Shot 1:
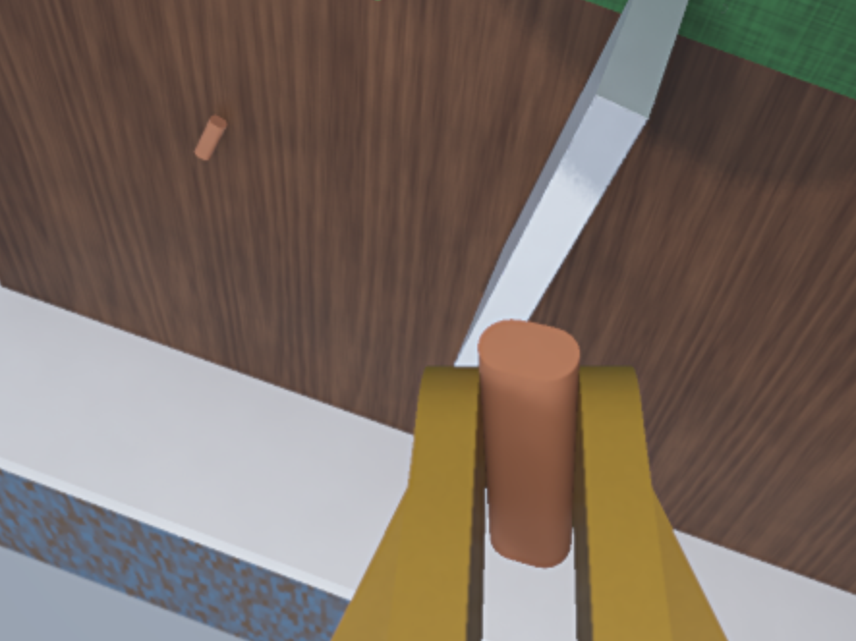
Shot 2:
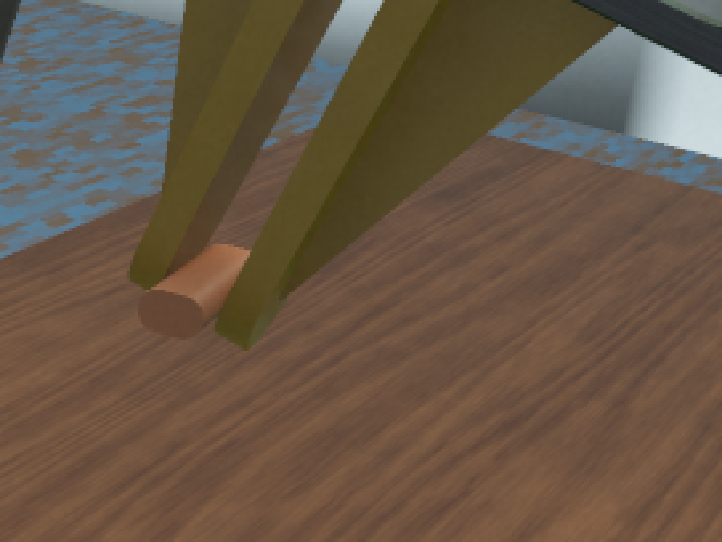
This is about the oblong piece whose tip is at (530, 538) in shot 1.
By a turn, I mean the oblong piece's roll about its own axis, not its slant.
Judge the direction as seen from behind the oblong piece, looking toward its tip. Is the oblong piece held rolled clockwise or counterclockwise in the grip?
Clockwise

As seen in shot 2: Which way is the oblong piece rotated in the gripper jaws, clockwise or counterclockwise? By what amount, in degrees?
Counterclockwise, 17 degrees
